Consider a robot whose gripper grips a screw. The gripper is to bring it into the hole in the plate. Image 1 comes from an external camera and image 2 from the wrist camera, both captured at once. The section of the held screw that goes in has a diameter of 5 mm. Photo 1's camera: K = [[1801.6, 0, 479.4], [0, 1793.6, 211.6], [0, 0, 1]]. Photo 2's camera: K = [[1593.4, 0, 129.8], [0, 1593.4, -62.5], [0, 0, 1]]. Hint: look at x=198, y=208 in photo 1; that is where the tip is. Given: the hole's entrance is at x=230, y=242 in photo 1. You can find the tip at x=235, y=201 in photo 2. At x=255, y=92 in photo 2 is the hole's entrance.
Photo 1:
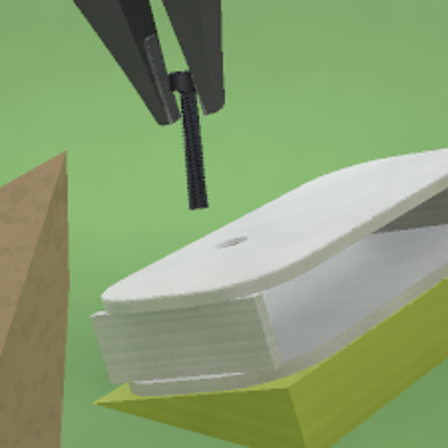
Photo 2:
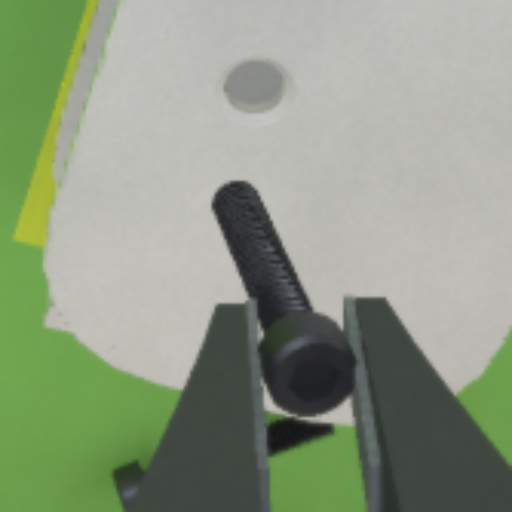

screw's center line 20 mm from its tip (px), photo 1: x=190, y=122
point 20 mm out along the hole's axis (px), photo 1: x=206, y=162
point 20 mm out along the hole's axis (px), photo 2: x=267, y=198
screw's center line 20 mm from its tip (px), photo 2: x=280, y=303
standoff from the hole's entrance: 10.9 mm
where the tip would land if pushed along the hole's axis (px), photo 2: x=230, y=144
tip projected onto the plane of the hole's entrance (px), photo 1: x=212, y=252
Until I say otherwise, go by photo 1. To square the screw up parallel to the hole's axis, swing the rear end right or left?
left
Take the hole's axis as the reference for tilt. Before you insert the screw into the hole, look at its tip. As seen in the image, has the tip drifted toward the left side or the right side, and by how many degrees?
The left side, 10.6 degrees
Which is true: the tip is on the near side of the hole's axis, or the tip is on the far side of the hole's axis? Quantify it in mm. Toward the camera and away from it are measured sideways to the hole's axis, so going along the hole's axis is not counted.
4.8 mm to the near side
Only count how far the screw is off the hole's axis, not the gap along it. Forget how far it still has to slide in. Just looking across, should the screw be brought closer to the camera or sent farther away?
farther away
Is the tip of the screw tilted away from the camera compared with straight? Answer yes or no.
no
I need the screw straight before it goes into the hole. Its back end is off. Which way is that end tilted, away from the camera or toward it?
Away from the camera.
